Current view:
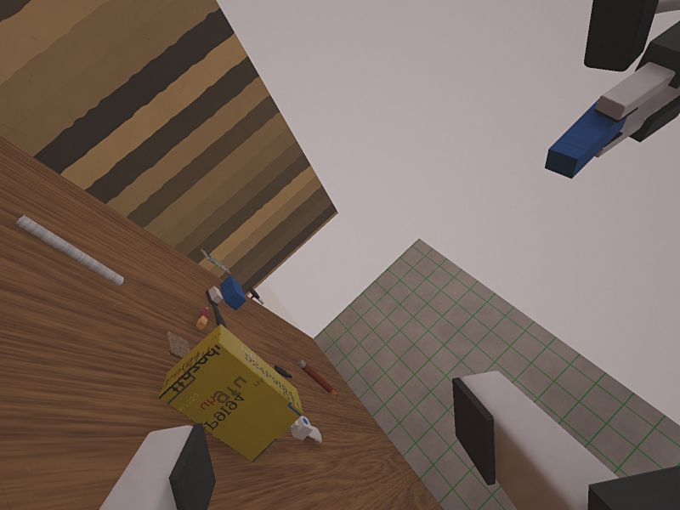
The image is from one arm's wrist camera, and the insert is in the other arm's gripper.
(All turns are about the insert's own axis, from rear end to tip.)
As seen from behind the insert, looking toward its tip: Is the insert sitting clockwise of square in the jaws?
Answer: Yes
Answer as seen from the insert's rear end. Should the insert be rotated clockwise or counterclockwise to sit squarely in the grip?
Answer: Counterclockwise
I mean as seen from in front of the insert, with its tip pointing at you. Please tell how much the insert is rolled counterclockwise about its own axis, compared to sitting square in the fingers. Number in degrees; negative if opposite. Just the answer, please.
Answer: 5
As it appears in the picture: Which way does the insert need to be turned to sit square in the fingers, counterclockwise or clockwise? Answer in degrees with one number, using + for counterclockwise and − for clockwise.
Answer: -5
